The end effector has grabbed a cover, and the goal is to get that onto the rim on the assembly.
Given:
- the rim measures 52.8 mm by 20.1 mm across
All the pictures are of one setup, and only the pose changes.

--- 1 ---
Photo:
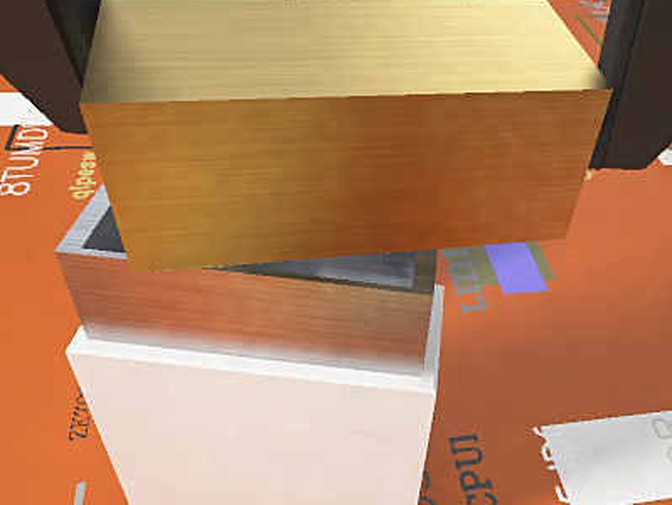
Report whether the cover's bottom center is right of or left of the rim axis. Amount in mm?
right, 13 mm

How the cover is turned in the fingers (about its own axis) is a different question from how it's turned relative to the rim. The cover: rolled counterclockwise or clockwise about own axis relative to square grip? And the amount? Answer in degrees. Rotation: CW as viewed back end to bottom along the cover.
counterclockwise, 17°

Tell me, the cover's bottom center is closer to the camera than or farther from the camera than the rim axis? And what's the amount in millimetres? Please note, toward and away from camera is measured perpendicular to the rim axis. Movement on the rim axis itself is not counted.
closer, 3 mm

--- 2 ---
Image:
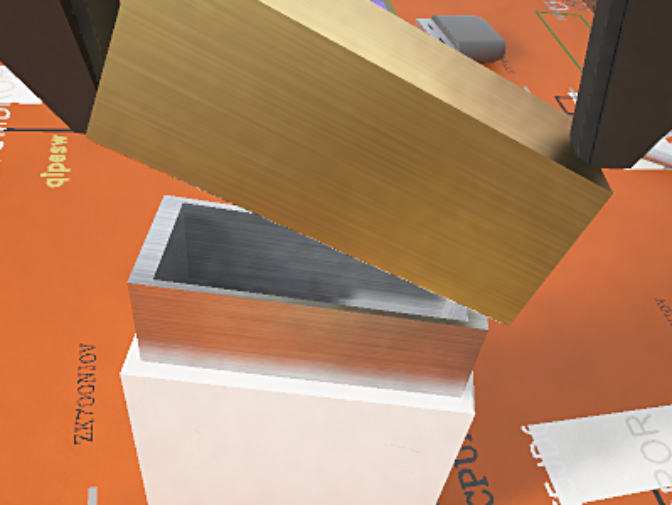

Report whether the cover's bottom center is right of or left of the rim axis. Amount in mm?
0 mm

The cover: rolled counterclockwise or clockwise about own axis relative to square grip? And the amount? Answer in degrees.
counterclockwise, 5°

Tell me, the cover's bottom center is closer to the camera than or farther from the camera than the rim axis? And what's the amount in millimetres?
closer, 3 mm

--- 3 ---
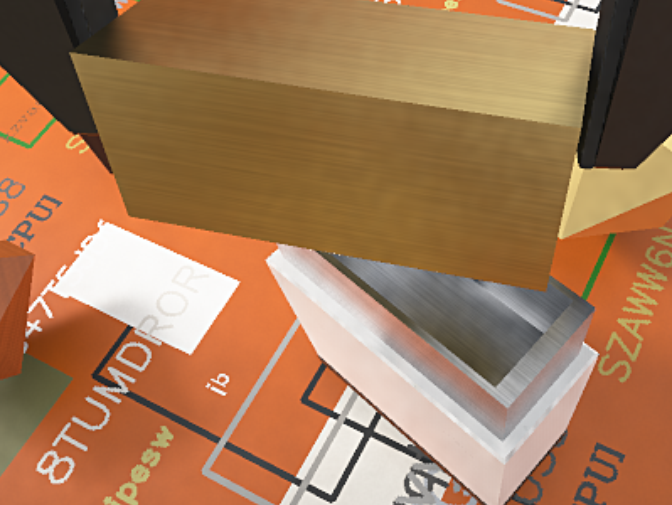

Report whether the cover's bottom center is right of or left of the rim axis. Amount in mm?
left, 7 mm

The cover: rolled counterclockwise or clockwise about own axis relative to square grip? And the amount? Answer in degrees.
clockwise, 9°

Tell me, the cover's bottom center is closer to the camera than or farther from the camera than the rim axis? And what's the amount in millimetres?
farther, 4 mm

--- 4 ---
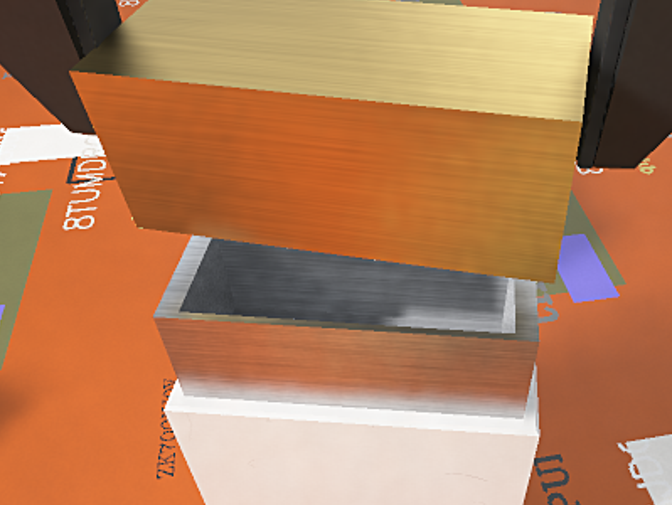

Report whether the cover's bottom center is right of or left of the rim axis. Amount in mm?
right, 2 mm

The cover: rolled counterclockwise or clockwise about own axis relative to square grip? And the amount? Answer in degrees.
clockwise, 8°

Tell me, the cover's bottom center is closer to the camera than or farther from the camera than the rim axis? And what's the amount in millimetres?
farther, 6 mm

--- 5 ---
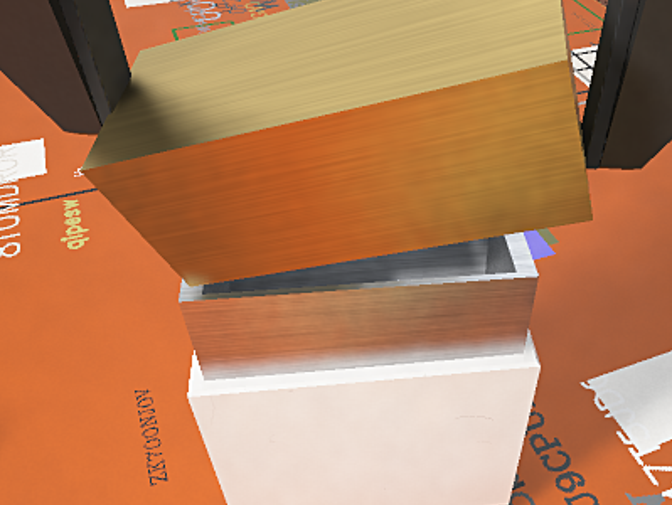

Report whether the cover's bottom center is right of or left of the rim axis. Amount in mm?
right, 4 mm

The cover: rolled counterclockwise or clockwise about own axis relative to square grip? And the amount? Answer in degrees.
counterclockwise, 1°

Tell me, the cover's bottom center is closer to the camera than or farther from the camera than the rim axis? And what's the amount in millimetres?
closer, 3 mm

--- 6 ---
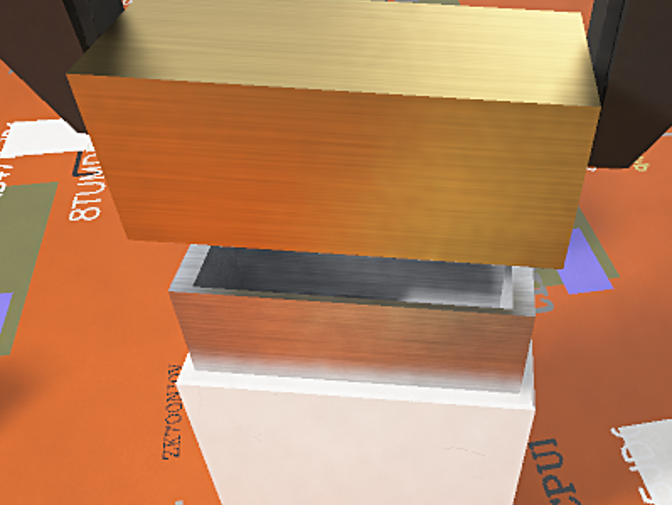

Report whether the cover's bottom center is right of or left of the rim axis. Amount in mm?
0 mm

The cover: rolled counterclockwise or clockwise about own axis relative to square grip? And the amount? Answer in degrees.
0°

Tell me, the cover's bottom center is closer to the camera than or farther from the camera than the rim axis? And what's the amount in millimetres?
0 mm
